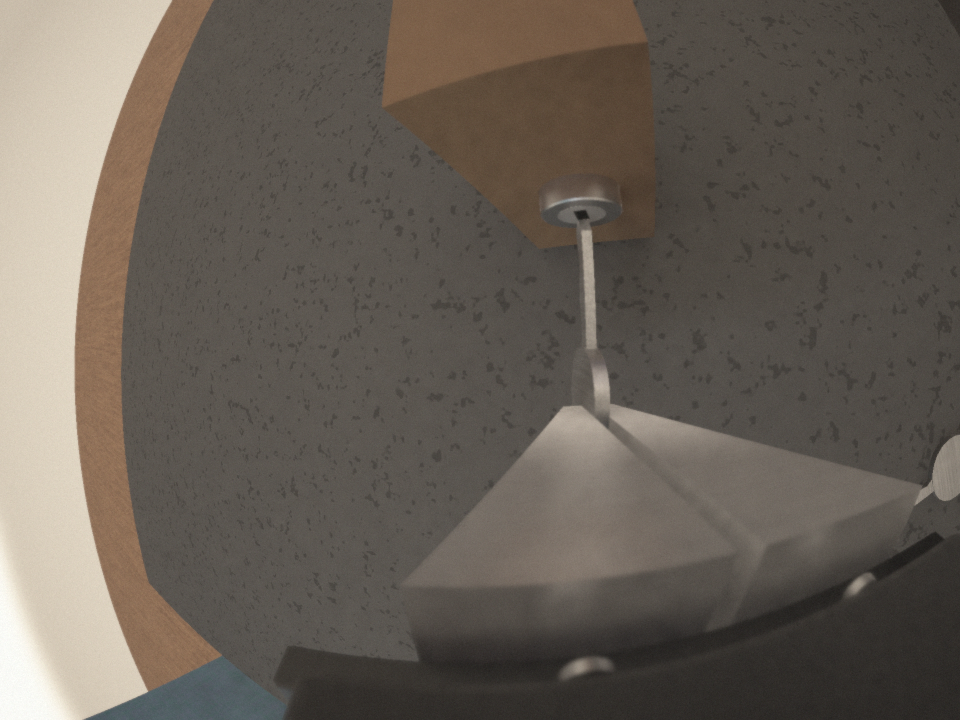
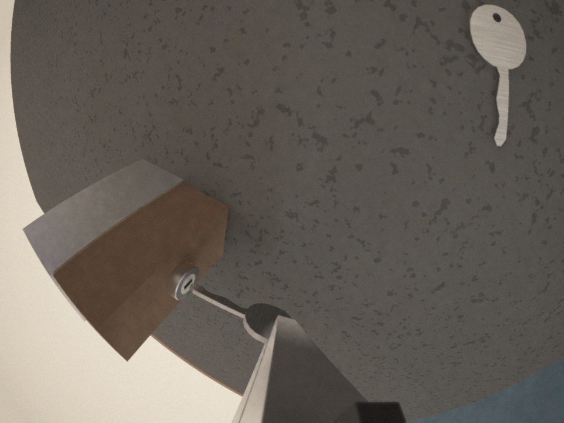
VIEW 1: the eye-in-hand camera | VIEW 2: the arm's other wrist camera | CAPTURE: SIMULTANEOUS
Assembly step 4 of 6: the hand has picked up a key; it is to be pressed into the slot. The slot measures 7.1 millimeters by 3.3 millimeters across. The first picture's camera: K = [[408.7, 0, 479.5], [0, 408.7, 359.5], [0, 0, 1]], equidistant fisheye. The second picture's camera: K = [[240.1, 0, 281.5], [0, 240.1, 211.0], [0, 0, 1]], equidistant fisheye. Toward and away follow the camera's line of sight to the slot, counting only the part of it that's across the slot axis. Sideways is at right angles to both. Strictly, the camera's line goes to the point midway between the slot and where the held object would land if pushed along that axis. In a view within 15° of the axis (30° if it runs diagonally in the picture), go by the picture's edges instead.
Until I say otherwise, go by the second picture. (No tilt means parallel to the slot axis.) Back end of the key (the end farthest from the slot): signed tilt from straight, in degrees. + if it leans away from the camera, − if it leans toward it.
5°
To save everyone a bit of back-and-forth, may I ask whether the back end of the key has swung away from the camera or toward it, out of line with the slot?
Away
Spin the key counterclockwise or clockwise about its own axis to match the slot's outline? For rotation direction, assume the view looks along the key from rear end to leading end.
counterclockwise
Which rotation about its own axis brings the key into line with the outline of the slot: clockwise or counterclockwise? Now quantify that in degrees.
counterclockwise, 22 degrees
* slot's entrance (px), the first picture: (581, 215)
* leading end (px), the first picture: (582, 221)
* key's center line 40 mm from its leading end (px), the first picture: (588, 380)
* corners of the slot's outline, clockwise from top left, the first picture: (572, 211), (585, 209), (590, 218), (577, 220)
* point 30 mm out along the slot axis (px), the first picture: (591, 333)
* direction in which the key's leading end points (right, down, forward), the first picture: [-0.04, -0.99, -0.10]
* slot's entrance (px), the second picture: (188, 284)
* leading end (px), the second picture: (190, 285)
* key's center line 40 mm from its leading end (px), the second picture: (261, 319)
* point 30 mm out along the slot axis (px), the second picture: (237, 314)
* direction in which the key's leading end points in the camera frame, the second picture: [-0.92, -0.39, 0.06]
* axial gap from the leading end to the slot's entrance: 1.8 mm
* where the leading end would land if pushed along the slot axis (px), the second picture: (188, 284)
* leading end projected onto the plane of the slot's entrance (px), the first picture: (582, 214)
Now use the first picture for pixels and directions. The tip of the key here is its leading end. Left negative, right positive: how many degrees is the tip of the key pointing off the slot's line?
2°
